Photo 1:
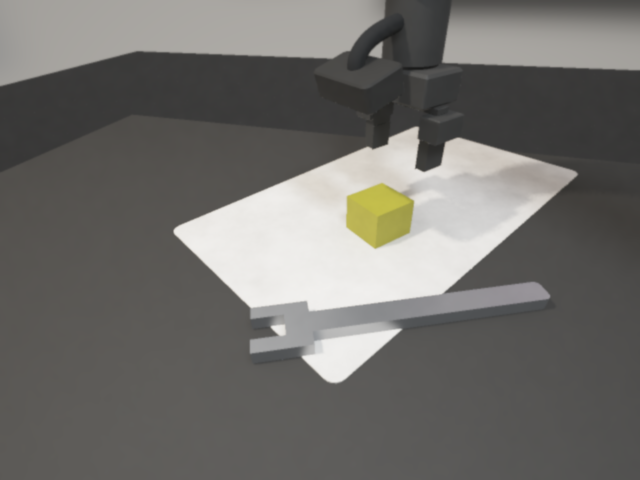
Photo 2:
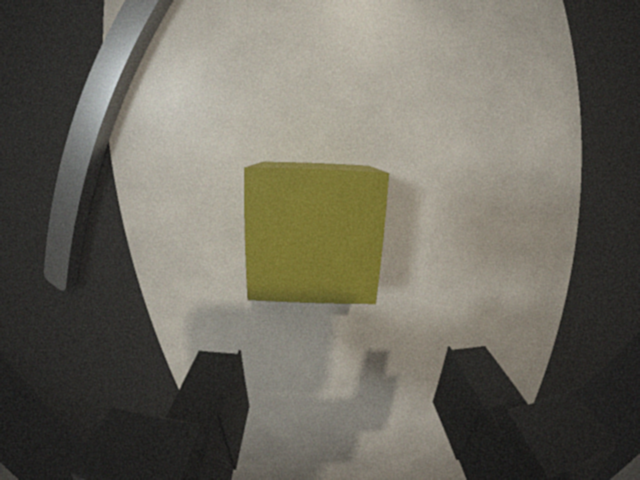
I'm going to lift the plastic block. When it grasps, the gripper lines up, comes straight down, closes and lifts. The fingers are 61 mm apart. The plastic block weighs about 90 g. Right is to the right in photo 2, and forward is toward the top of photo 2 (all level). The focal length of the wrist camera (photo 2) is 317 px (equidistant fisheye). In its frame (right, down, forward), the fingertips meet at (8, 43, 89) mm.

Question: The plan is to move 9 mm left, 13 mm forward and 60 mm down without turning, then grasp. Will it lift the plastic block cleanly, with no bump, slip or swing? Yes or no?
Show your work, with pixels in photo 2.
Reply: Open fingertips: (247, 268) and (381, 269)
Their height above the table: 15 mm
Way in: clear.
The fingers overlap it by 26 mm from their tips.
Width at the pads: 49 mm
Once gripped, the pads press on it head-on.
Weight: about 90 g
Center of mass: (314, 226), 21 mm horizontally from the middle of where it's gripped
The pads can hold that.
Answer: Yes
